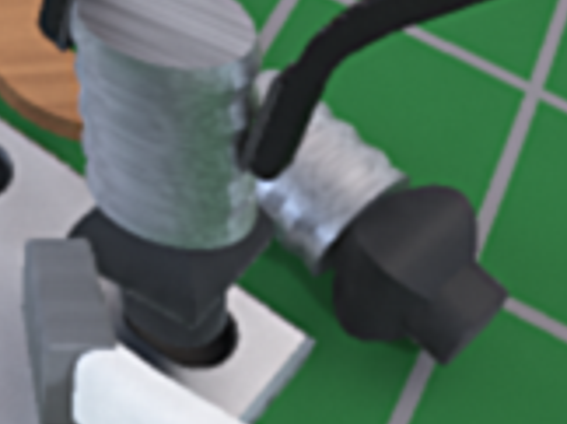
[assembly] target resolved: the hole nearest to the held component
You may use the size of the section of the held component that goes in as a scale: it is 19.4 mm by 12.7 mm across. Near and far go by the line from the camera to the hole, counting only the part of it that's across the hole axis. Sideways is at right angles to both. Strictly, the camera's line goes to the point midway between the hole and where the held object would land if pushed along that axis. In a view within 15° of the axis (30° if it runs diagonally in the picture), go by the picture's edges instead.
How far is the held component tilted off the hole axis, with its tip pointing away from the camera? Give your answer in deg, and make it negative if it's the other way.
-3

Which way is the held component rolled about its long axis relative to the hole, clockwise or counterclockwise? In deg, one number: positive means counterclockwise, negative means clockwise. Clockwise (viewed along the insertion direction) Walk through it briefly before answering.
Across its tip, its midline runs from (128, 284) to (216, 334)
Matched to the hole, that would run from (128, 284) to (216, 334)
So it's rolled about 0°
Answer: 0

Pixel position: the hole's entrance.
(180, 319)

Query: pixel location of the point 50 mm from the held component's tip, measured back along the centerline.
(166, 84)

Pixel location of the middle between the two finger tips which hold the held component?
(158, 101)

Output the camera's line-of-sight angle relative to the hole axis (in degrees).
33 deg

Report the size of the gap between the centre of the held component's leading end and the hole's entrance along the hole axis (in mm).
4.4 mm

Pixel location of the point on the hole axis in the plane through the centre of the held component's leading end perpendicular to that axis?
(185, 306)

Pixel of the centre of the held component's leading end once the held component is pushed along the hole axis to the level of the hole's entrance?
(167, 323)
